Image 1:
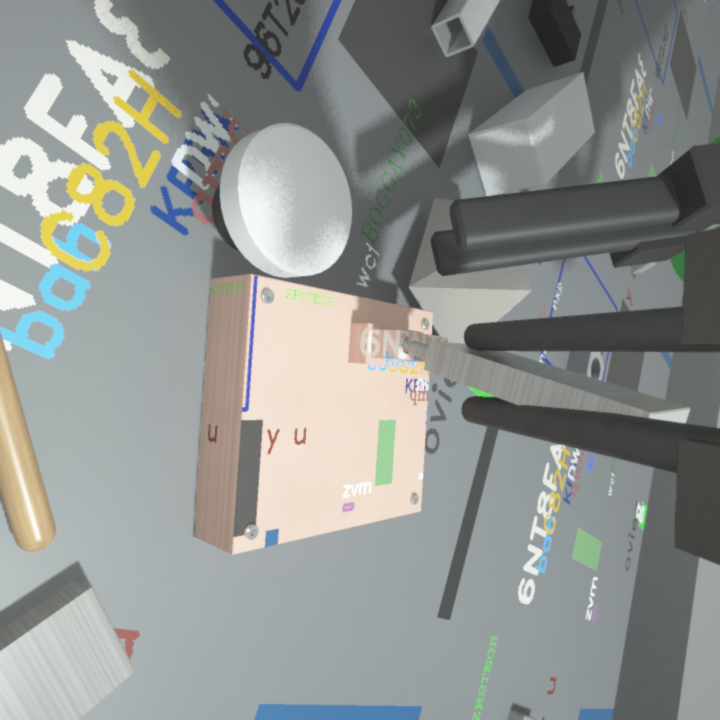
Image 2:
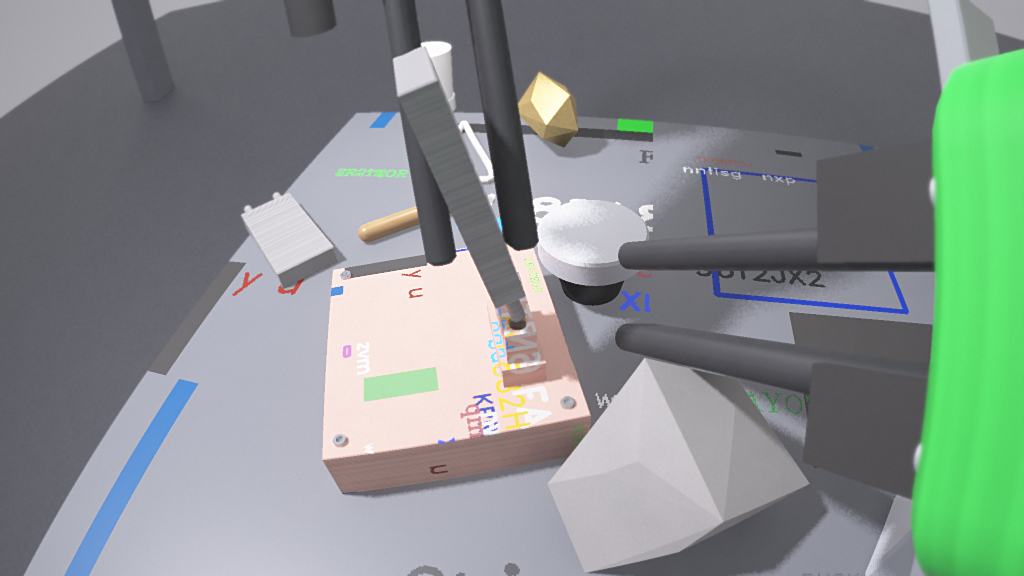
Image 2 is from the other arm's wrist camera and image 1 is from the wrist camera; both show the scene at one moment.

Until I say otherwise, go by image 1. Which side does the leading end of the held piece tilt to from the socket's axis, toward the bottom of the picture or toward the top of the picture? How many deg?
14° up
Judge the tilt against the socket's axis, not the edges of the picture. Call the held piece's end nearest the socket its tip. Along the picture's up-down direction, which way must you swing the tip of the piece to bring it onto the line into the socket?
Downward
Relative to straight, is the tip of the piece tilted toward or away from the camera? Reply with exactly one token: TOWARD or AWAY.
AWAY
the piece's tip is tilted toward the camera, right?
no
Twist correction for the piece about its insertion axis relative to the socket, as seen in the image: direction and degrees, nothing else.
clockwise 3°
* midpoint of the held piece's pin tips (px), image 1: [428, 347]
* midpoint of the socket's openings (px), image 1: [424, 347]
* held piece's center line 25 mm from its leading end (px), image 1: [493, 369]
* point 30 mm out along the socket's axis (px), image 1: [508, 349]
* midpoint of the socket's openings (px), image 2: [512, 302]
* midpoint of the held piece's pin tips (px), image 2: [511, 298]
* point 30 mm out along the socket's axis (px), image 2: [505, 217]
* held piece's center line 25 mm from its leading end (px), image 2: [483, 232]
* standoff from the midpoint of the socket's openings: 1.6 mm
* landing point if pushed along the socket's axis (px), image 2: [512, 302]
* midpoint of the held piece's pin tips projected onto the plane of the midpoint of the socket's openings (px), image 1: [424, 347]
